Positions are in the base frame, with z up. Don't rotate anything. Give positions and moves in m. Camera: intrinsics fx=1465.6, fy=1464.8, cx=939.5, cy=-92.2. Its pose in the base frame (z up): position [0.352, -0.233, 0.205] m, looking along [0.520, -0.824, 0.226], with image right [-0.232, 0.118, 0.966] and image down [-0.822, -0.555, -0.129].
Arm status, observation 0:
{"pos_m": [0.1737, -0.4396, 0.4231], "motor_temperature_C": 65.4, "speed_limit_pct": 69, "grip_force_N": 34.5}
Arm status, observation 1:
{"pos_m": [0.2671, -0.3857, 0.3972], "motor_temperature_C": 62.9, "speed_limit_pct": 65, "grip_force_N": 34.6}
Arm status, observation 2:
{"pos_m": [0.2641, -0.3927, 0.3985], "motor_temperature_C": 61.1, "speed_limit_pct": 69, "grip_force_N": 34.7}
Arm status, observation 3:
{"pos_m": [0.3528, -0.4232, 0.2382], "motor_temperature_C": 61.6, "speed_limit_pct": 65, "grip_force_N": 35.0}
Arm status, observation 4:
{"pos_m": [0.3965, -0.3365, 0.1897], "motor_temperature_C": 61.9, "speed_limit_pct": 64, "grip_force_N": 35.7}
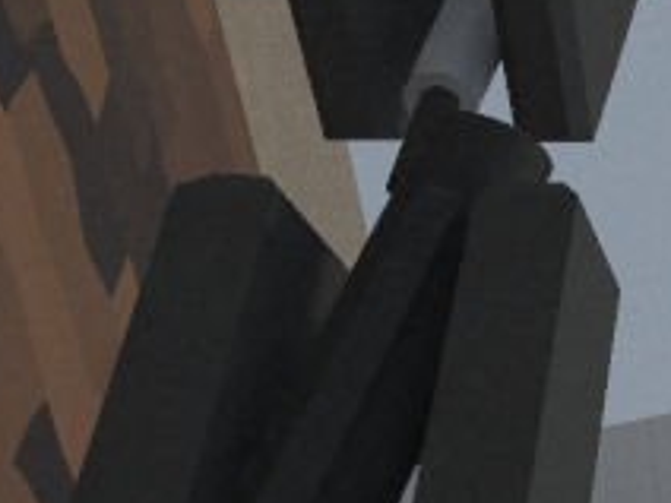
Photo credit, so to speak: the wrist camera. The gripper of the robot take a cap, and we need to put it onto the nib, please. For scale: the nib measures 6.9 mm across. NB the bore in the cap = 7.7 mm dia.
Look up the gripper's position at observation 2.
[0.2641, -0.3927, 0.3985]
